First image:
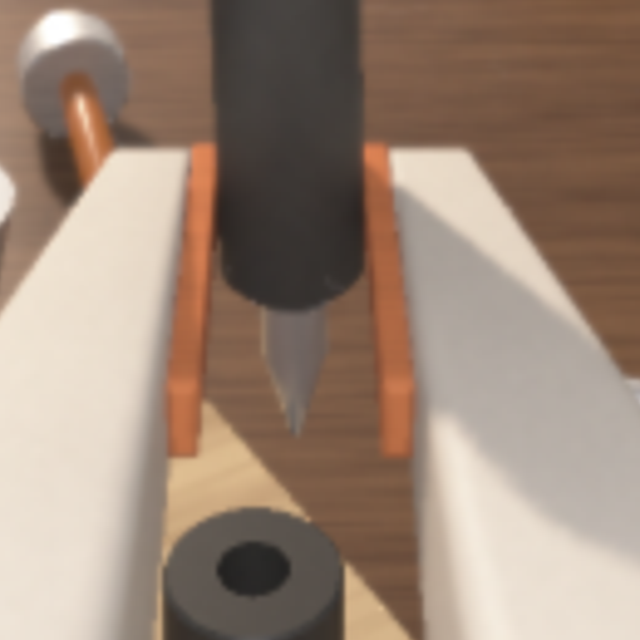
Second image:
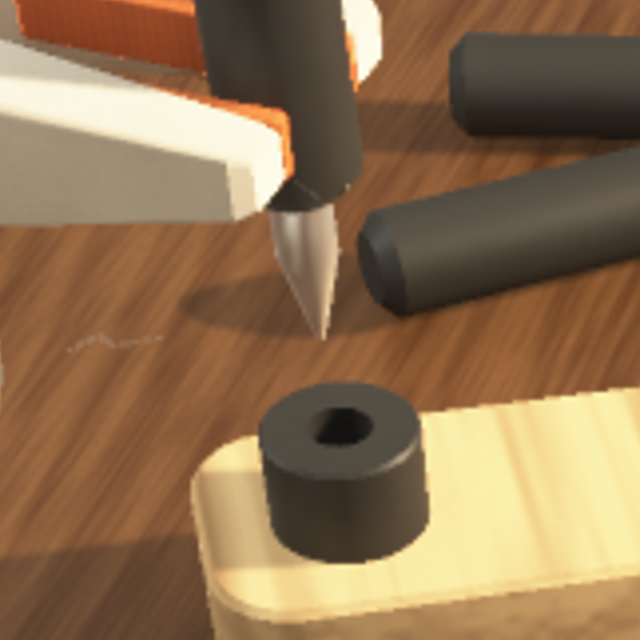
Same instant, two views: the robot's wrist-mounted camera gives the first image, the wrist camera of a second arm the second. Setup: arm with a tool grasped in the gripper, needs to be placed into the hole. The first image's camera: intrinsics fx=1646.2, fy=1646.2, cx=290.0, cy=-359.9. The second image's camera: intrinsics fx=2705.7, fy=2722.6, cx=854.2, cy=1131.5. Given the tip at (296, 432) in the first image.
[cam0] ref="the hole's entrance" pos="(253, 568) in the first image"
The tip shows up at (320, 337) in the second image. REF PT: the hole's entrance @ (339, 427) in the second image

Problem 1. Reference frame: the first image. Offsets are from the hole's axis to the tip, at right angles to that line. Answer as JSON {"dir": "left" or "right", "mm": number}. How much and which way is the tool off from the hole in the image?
{"dir": "right", "mm": 3.7}

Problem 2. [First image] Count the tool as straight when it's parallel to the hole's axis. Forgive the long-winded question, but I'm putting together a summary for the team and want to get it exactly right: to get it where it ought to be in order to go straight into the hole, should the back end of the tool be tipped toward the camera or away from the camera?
Away

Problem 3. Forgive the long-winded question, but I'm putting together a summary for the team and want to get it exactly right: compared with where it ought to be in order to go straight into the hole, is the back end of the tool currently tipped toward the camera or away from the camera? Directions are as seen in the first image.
Toward

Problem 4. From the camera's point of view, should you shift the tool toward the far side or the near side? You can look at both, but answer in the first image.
The near side

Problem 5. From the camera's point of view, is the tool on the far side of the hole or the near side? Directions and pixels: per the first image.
The far side

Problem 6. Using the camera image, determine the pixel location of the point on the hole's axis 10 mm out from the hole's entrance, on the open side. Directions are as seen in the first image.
(252, 465)

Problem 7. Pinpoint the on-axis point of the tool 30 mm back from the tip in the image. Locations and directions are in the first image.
(288, 112)

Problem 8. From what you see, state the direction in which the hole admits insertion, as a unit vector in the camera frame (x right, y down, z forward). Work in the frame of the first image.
[0.00, 0.98, 0.20]

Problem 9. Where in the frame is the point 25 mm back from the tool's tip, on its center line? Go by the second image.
(279, 72)

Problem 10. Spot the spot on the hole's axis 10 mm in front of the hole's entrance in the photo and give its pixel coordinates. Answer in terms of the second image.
(328, 335)

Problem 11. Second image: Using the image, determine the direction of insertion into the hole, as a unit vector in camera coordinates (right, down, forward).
[-0.04, 0.64, 0.76]

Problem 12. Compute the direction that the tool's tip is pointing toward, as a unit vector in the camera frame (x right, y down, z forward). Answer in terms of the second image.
[-0.01, 0.67, 0.74]

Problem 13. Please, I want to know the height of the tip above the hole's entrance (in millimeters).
12.3 mm

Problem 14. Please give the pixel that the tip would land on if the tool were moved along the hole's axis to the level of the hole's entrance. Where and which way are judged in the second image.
(334, 451)

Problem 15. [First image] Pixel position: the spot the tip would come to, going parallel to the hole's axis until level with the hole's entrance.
(296, 559)
